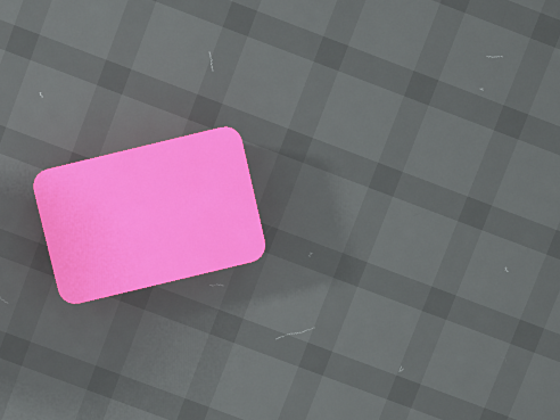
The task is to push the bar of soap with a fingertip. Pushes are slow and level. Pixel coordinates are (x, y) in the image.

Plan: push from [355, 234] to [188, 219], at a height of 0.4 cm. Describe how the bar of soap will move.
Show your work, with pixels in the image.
In the image, it goes mostly left.
The center of mass is at [146, 216].
The push's line passes through the center of mass.
Pushing left, through the center of mass, slides it with almost no turn.
Answer: It slides along with almost no turn.
